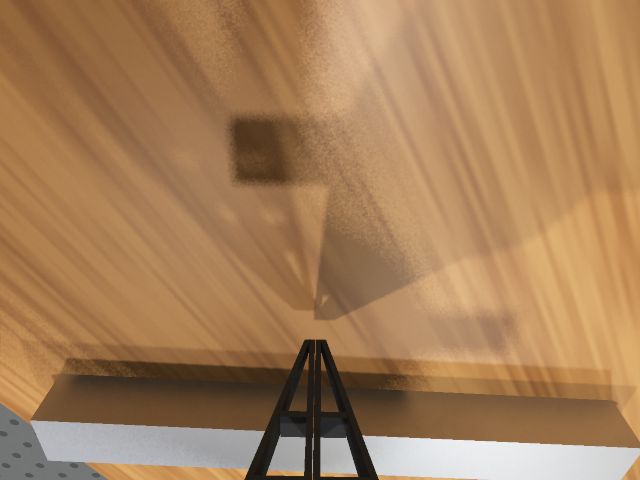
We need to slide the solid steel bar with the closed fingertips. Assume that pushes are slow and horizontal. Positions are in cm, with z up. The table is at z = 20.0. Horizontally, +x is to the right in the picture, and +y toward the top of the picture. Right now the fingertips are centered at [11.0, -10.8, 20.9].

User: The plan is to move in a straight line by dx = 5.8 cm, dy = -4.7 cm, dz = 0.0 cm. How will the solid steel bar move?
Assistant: It slides, and turns clockwise by about 10° (seen from above).
